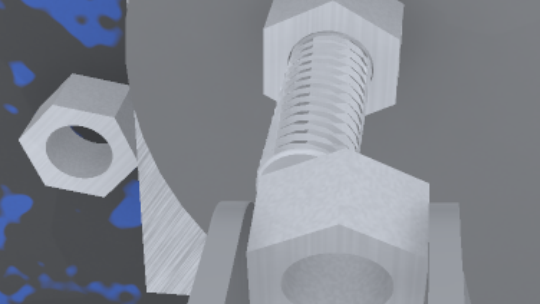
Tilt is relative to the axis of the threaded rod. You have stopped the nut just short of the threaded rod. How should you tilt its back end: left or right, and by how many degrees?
Left, 4°
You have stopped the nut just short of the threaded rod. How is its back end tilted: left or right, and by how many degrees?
Right, 4°
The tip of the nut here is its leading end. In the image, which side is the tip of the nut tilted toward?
Left
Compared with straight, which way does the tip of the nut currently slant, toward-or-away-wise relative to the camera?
Toward the camera
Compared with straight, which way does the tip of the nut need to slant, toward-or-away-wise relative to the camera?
Away from the camera
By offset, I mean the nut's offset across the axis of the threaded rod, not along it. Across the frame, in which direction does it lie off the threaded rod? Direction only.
right
